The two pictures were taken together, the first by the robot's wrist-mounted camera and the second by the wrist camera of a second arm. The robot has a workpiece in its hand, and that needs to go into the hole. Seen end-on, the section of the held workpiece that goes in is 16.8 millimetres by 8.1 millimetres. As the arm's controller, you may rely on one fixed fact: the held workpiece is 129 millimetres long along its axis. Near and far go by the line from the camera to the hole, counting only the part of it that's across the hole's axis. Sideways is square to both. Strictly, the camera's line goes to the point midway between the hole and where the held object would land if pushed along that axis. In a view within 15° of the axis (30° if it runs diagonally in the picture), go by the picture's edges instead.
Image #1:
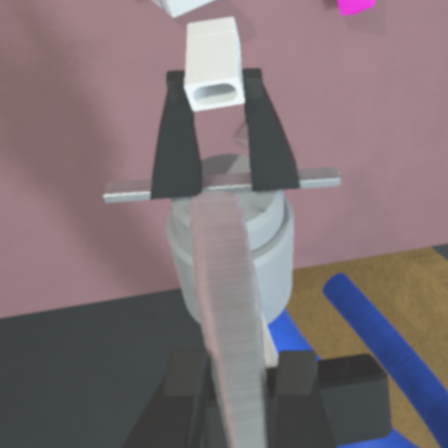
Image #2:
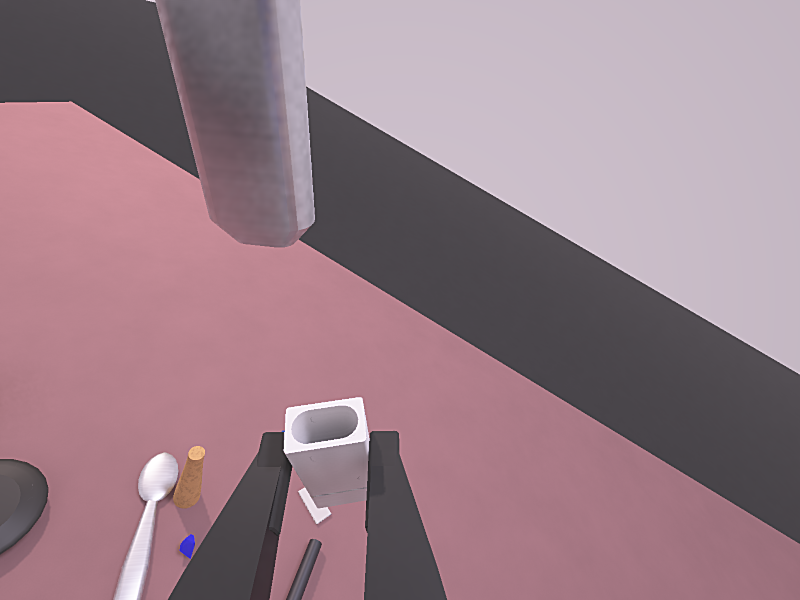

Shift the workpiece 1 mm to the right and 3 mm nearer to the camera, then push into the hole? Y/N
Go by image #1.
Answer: No. That move goes the wrong way. Tilt the workpiece's tail end 4 deg to the left and 9 deg further from the camera, pivoting on its leading end. Roll it 14 deg anticlockwise, as seen from its tail end. Move the workpiece 1 mm to the right and 3 mm further from the camera. Then guide it straight in.

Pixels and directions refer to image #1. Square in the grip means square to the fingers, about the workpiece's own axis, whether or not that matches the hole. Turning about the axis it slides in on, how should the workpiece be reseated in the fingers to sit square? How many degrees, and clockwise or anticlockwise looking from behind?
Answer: 8 degrees anticlockwise

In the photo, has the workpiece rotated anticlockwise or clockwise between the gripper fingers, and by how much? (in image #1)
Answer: It has rotated 8° clockwise between the fingers.
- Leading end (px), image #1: (214, 196)
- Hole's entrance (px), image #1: (215, 94)
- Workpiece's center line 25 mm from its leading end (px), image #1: (221, 249)
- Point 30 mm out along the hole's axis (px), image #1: (216, 141)
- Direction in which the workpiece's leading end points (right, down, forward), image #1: [-0.28, -0.60, 0.75]
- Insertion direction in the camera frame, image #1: [-0.18, -0.73, 0.66]
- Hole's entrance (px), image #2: (325, 423)
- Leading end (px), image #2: (266, 238)
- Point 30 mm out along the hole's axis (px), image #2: (303, 362)
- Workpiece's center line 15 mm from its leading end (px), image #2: (251, 146)
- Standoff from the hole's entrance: 61 mm
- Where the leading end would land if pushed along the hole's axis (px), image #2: (324, 412)
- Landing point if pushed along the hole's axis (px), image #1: (212, 87)
